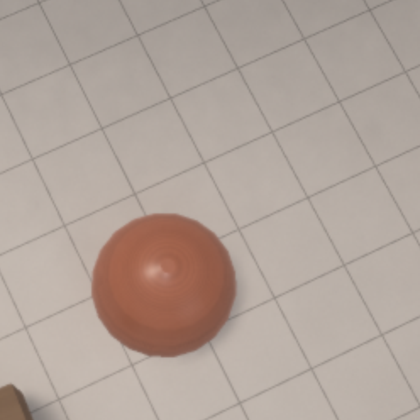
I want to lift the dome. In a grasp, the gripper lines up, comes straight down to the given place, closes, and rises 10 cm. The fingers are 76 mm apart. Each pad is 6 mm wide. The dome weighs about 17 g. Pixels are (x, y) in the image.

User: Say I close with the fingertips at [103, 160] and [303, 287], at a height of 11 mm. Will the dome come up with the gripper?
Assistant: No.
